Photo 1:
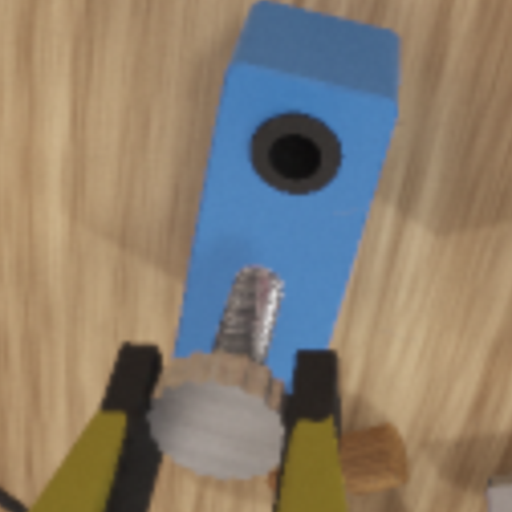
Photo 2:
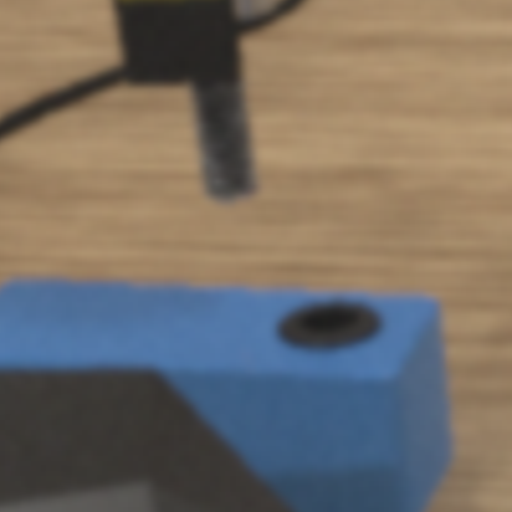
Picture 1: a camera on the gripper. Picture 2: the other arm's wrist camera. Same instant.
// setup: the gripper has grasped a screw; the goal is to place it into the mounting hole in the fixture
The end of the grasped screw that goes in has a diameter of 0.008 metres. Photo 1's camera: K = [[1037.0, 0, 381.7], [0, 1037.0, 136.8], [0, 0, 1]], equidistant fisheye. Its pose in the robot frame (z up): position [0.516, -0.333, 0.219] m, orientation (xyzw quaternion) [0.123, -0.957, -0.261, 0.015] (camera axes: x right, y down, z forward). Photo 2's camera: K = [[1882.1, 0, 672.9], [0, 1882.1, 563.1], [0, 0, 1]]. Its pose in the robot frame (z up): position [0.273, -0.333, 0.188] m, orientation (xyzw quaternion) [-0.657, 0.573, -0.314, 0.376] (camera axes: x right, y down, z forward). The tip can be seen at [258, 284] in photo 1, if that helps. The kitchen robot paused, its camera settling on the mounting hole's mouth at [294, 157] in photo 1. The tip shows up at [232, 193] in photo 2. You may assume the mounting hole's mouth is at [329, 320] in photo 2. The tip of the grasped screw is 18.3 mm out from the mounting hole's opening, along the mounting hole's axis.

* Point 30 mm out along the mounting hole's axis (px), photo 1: [271, 271]
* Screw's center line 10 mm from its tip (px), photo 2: [221, 123]
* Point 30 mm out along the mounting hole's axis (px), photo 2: [304, 117]
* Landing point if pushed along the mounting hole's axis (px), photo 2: [249, 313]
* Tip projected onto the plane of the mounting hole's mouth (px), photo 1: [273, 217]
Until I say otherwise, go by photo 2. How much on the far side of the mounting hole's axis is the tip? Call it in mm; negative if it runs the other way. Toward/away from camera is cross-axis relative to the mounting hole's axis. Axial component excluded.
5.6
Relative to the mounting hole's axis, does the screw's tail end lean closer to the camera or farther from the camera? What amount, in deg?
3° farther
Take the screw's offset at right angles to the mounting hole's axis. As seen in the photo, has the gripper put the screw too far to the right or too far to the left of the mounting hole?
It has put it too far to the left.
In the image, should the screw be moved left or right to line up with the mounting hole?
Right
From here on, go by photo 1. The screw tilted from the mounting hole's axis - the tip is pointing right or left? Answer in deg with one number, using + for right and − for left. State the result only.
3
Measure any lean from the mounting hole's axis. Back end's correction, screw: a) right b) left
a
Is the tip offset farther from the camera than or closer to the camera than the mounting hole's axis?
Farther
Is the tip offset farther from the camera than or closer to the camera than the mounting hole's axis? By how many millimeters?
12.4 mm farther
